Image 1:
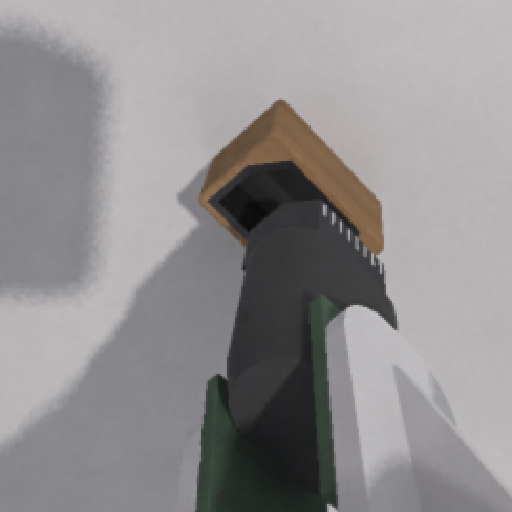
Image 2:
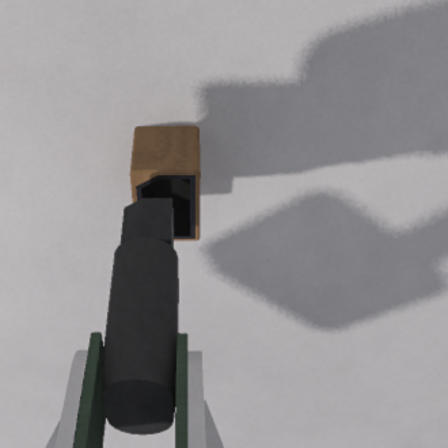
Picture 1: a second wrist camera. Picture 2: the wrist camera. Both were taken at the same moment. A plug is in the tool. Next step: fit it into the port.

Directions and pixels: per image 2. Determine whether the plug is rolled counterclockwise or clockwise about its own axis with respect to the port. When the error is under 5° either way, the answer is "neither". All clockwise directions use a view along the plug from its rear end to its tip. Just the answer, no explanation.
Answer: neither
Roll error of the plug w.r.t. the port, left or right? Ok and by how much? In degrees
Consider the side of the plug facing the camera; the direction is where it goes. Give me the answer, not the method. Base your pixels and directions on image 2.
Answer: 0°
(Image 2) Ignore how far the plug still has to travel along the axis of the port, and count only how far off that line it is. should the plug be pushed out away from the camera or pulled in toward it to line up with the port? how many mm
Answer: pushed out away from the camera, 3.4 mm
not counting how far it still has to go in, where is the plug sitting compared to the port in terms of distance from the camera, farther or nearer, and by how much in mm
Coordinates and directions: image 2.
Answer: nearer, 3.4 mm
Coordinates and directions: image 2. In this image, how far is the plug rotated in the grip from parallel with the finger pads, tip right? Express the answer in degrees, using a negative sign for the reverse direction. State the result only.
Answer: 0
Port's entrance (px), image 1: x=291, y=224
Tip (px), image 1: x=324, y=254
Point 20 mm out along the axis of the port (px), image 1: x=283, y=290
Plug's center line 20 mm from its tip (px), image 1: x=320, y=329
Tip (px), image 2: x=149, y=226
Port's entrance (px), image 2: x=166, y=208
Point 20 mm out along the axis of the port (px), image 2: x=164, y=280
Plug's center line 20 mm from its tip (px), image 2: x=145, y=306
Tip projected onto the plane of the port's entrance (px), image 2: x=151, y=197
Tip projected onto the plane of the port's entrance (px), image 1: x=325, y=227
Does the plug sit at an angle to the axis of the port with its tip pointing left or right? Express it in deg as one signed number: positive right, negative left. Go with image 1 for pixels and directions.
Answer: 0
